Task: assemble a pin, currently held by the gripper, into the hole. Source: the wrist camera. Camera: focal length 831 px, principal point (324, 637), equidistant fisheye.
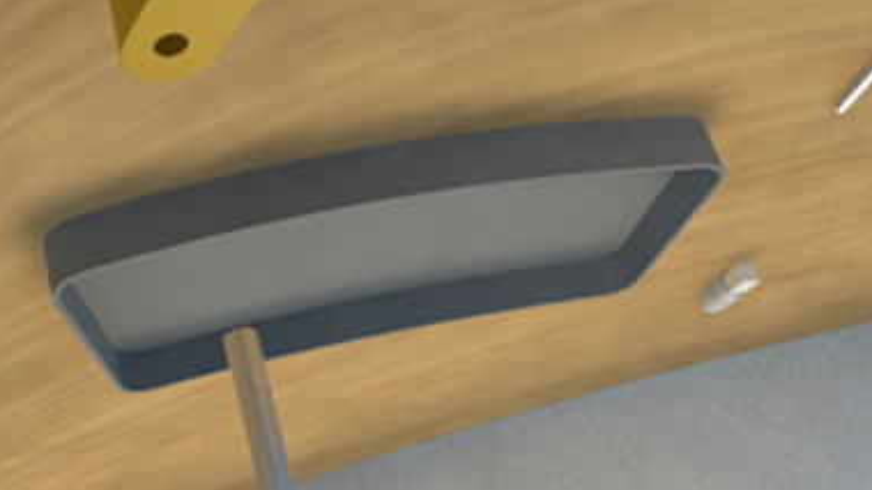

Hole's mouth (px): (171, 45)
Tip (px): (239, 334)
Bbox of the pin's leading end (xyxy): [223, 326, 256, 341]
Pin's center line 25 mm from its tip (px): (273, 472)
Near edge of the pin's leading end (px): (238, 327)
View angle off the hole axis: 47°
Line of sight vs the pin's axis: 67°
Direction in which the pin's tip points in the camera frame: [-0.24, -0.97, 0.02]
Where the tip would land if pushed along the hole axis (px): (170, 46)
